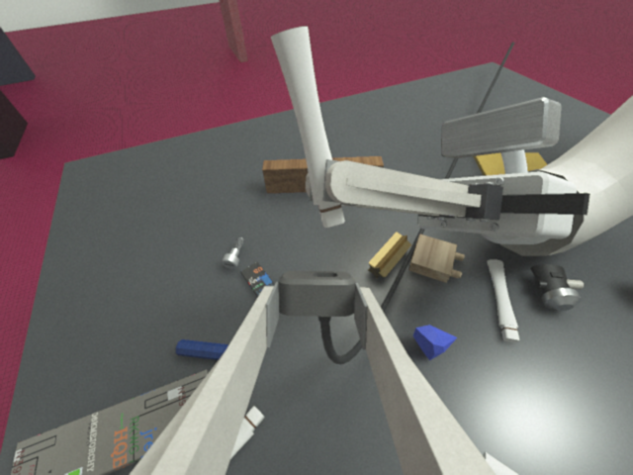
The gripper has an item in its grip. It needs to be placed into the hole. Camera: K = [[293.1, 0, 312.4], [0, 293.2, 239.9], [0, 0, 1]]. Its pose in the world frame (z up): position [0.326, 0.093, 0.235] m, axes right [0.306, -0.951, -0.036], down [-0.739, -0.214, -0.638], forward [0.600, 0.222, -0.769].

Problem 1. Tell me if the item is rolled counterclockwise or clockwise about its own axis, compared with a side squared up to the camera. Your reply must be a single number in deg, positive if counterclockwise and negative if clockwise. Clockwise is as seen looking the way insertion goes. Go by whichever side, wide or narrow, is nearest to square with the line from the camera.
6
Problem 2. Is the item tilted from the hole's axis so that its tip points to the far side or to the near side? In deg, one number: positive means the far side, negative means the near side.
17
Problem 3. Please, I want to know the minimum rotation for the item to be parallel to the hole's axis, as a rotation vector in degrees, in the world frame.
[5, 19, -9]
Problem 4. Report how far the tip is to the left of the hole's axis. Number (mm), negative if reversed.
-3.5
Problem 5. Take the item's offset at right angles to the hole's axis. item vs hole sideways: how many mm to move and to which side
3.5 mm, left
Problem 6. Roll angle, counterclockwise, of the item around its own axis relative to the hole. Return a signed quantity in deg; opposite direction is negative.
6
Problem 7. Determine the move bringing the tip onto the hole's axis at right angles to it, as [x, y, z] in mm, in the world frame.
[-4.4, 2.5, 3.3]
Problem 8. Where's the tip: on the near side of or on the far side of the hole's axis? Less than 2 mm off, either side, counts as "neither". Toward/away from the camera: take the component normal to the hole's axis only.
far side
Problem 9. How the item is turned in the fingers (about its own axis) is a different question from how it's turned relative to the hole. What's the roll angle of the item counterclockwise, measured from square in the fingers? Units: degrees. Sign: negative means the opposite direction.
-30
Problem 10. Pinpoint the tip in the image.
(333,223)
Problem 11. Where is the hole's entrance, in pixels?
(325,274)
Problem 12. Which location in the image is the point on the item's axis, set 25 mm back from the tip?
(321,170)
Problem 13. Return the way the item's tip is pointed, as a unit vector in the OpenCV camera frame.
[0.24, 0.88, 0.41]
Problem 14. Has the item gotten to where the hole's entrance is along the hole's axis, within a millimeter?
no
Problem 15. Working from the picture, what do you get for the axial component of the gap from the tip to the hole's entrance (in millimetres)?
23.4
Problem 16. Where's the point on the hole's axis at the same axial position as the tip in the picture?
(326,224)
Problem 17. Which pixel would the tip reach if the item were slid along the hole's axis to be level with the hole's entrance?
(332,272)
